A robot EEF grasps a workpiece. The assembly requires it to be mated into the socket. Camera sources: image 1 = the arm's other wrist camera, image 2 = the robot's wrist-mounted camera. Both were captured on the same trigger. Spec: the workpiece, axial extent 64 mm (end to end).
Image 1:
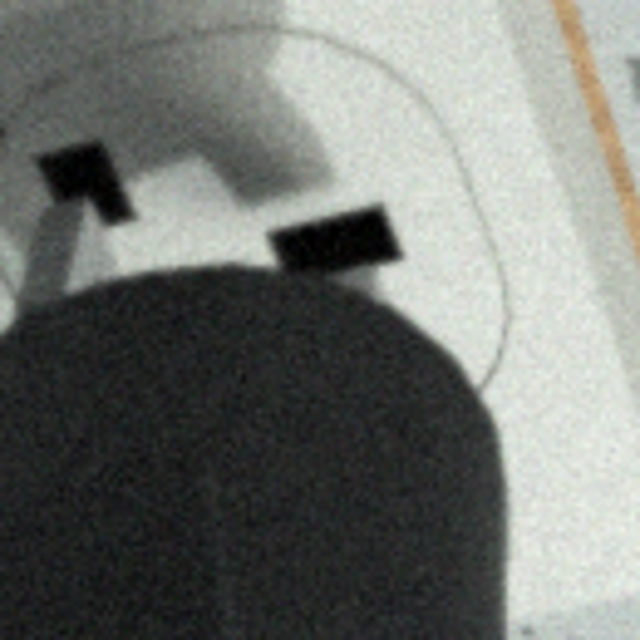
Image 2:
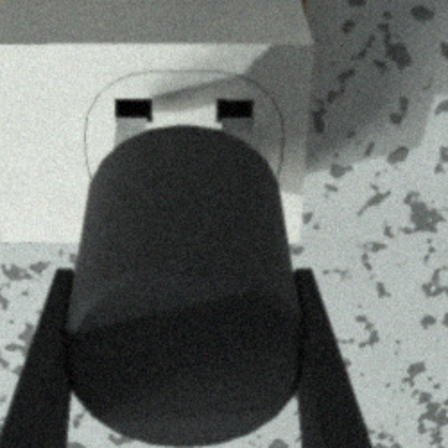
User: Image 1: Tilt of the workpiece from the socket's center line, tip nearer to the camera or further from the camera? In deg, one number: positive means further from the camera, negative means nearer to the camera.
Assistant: -0.1
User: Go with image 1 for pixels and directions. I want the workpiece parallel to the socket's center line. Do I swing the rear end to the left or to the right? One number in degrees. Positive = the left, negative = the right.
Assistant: -0.6
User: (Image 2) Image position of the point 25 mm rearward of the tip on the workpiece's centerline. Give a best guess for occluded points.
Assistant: (184, 230)
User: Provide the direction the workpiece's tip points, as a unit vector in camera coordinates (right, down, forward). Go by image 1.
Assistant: [0.10, -0.58, 0.81]
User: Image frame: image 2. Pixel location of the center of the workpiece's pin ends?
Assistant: (184, 164)
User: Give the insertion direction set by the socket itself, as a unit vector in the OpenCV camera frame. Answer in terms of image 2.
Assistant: [0.00, -0.48, 0.88]
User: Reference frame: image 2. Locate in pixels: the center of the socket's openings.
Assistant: (184, 148)
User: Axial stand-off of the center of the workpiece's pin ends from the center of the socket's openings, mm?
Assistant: 6.1 mm
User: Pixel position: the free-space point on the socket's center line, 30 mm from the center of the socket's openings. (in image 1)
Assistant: (214, 520)
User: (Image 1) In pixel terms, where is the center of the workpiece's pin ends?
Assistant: (244, 313)
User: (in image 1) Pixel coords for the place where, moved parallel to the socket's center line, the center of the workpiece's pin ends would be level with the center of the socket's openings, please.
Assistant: (250, 267)
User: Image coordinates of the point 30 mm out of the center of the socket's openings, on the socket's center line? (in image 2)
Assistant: (183, 226)
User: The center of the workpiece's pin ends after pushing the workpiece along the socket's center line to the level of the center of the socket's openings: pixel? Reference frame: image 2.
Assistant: (184, 149)
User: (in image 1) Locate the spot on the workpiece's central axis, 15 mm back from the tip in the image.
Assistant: (226, 438)
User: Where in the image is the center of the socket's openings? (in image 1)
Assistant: (246, 267)
